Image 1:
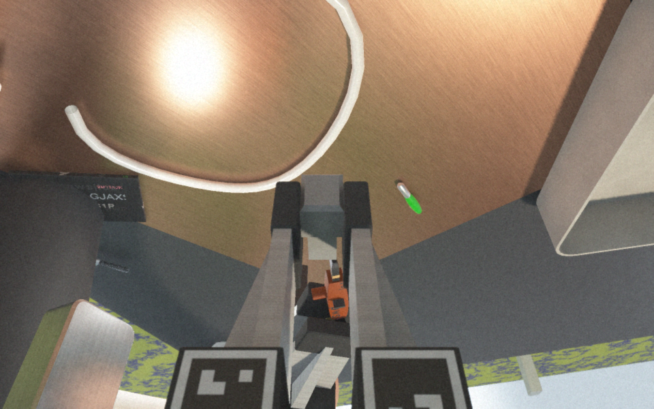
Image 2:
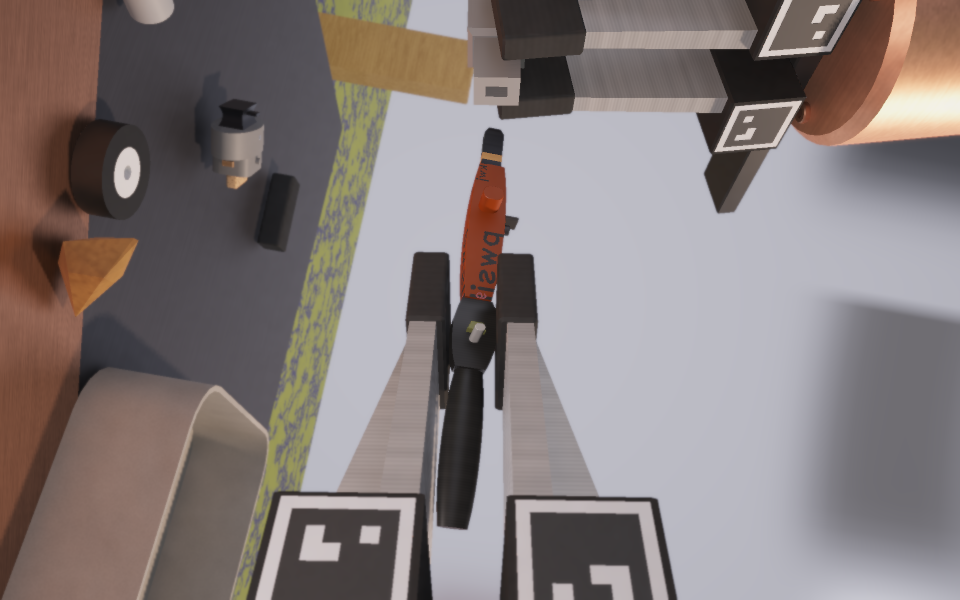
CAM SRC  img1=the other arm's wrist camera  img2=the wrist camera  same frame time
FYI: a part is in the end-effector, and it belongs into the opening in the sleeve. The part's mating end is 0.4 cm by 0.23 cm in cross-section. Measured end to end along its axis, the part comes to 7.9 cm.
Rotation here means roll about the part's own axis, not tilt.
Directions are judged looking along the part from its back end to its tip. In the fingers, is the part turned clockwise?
yes

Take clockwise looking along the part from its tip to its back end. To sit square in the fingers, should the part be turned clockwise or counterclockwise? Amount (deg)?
clockwise, 10.4°

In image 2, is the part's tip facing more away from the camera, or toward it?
away
